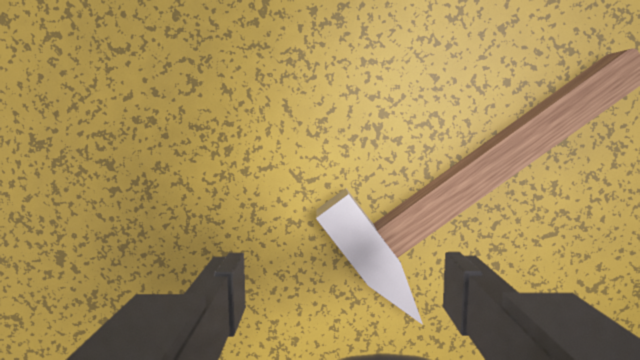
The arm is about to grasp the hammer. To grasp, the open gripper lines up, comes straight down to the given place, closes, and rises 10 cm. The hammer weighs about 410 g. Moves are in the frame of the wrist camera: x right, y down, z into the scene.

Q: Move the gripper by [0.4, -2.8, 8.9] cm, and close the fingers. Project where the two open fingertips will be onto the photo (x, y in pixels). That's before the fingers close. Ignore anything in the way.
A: [278, 202] and [406, 202]

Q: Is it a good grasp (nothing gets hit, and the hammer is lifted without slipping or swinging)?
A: No.

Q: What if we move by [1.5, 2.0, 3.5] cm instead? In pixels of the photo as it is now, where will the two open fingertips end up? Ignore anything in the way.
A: [287, 302] and [451, 302]

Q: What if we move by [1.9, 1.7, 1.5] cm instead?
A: [294, 308] and [475, 307]

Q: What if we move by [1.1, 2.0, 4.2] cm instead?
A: [281, 299] and [439, 298]

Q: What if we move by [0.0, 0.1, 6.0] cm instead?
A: [265, 255] and [410, 255]
